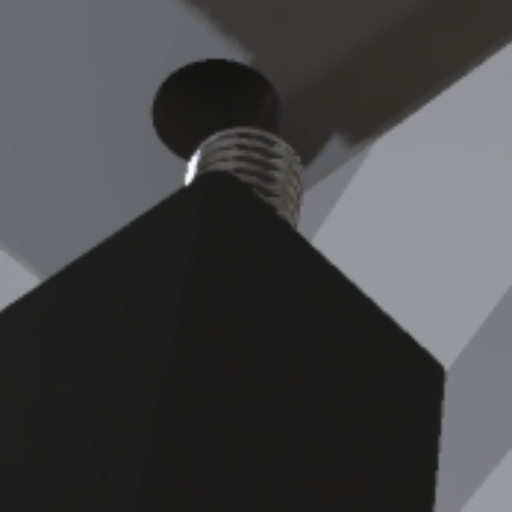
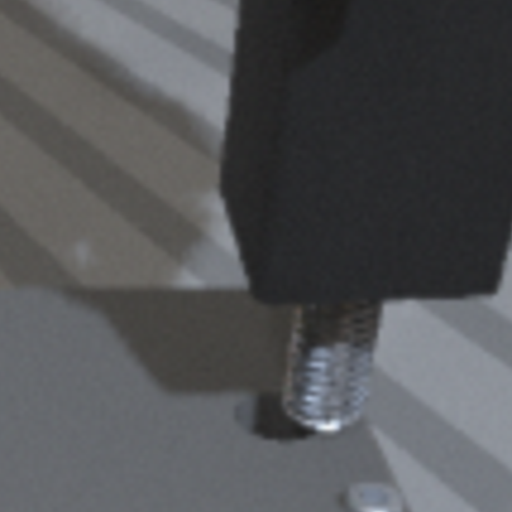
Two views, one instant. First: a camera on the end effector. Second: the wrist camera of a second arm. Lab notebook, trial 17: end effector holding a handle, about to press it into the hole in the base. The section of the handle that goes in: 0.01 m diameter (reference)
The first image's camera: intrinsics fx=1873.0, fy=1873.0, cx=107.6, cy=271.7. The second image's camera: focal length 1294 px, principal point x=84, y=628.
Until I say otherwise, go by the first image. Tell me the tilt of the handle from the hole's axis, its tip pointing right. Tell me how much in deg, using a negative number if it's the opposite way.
5.5
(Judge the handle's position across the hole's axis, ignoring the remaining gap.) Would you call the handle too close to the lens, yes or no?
No
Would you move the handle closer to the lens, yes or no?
Yes
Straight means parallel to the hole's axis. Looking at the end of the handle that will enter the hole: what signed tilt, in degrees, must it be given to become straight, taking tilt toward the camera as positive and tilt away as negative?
-2.9°
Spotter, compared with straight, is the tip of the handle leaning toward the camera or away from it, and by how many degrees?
Toward the camera, 2.9°
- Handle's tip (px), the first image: x=247, y=170
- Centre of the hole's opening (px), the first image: x=216, y=114
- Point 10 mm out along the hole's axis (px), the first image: x=213, y=183
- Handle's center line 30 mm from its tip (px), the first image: x=200, y=419
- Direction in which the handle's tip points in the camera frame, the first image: [0.17, -0.65, 0.74]
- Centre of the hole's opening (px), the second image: x=278, y=416
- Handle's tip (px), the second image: x=322, y=406
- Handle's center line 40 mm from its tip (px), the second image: x=379, y=74
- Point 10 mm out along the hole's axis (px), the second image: x=289, y=342
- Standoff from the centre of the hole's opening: 2.0 mm
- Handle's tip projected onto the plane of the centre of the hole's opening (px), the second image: x=319, y=420
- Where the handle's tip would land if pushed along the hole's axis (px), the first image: x=247, y=156
